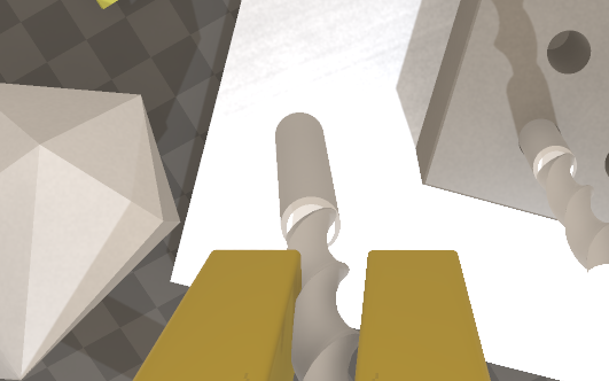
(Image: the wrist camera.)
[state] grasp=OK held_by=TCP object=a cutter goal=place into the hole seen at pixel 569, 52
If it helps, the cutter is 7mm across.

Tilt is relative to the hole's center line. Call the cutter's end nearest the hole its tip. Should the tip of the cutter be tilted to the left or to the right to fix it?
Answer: The tip should be tilted to the right.

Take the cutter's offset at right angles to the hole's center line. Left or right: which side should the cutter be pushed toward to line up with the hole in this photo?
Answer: right

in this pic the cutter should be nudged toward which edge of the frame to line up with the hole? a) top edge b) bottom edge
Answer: a
